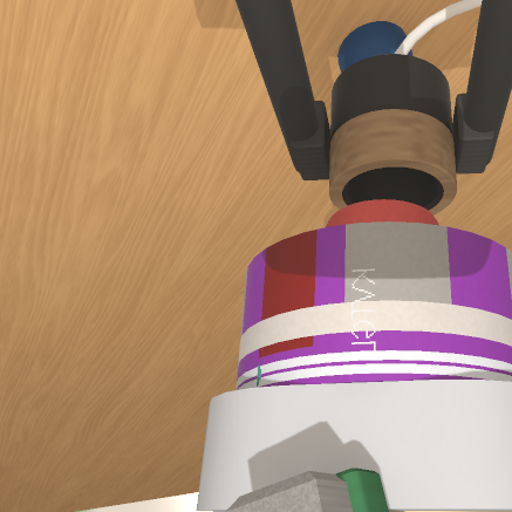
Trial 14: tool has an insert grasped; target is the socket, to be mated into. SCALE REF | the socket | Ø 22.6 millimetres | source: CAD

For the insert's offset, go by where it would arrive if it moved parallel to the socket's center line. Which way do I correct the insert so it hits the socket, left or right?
right
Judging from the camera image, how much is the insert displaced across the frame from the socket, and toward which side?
2.4 mm toward the left
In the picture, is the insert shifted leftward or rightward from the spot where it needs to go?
It's shifted leftward.
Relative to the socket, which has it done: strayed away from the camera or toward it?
toward
